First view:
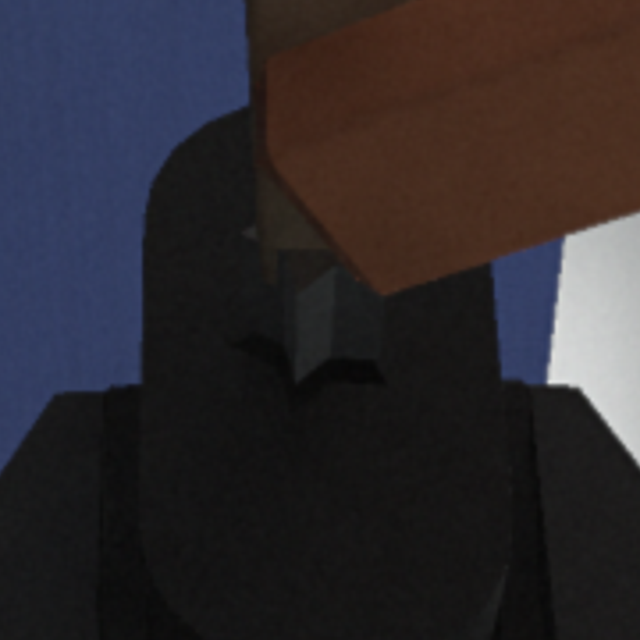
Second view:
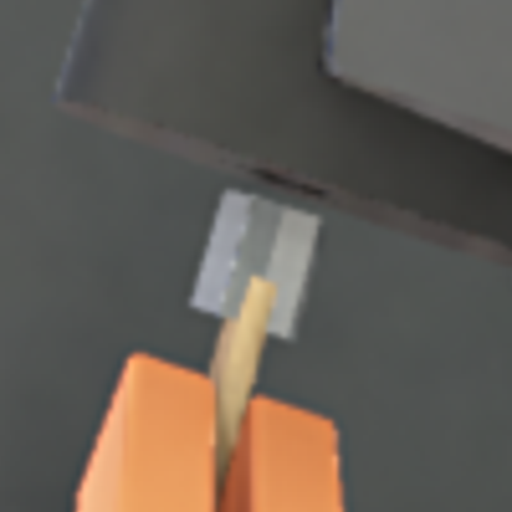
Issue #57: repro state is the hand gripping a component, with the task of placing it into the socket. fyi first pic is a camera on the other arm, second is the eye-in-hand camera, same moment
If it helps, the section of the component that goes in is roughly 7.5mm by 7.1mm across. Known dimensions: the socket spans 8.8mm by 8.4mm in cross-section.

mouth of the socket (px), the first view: (315, 343)
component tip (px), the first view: (316, 325)
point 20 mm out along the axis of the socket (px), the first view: (326, 88)
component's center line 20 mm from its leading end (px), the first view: (327, 61)
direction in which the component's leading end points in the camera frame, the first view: [0.02, 0.46, 0.89]
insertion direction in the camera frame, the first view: [0.02, 0.46, 0.89]
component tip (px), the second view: (279, 206)
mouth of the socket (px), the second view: (286, 182)
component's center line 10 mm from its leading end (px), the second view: (237, 354)
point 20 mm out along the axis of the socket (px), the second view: (200, 482)
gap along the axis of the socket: 1.7 mm
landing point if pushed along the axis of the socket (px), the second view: (286, 182)
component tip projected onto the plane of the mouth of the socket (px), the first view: (315, 343)

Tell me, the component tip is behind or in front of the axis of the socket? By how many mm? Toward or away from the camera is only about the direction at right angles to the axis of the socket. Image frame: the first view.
0.0 mm
